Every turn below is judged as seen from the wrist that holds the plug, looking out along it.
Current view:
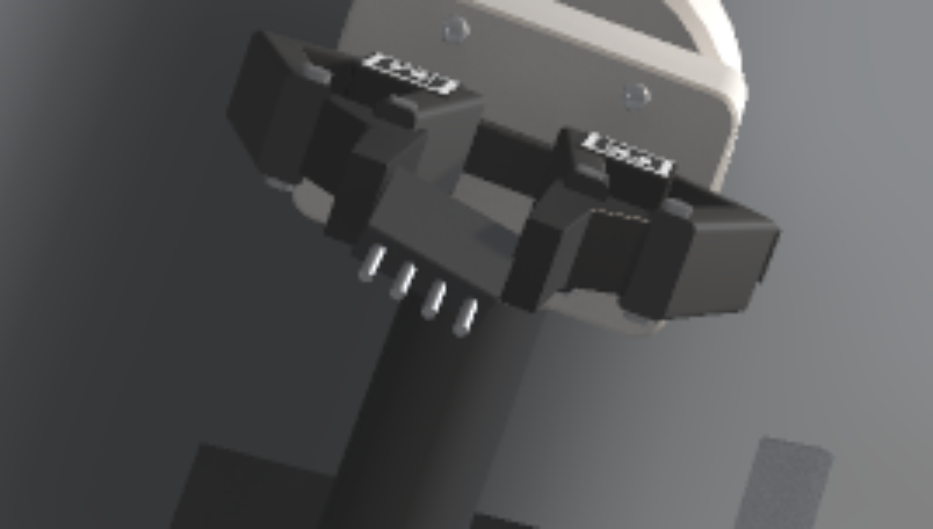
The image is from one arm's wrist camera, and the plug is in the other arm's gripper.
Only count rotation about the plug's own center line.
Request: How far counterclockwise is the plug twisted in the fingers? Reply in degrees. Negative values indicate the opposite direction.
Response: 13

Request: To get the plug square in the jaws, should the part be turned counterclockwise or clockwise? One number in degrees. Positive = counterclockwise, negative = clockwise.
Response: -13
